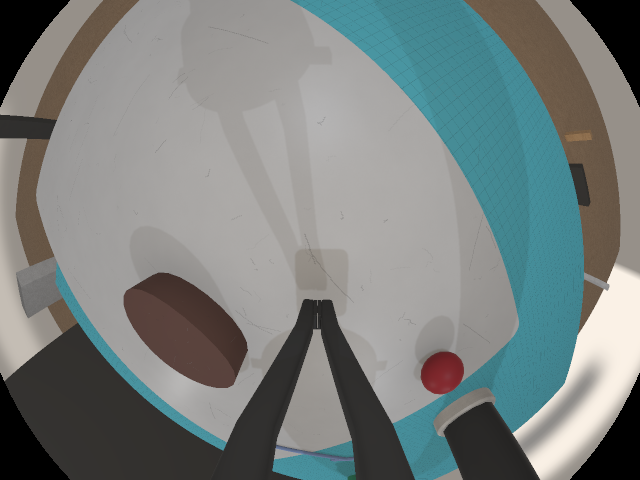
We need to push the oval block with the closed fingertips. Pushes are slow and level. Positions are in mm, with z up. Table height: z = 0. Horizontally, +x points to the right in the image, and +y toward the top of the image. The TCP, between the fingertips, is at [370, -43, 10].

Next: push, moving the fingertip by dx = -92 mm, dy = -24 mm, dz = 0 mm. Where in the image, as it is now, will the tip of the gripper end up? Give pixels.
[194, 326]

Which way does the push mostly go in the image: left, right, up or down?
left

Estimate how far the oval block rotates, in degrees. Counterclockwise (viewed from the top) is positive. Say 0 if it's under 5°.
0

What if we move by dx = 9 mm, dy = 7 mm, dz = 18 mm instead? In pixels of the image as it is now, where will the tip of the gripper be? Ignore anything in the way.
[334, 312]

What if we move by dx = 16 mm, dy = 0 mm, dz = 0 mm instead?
[343, 306]
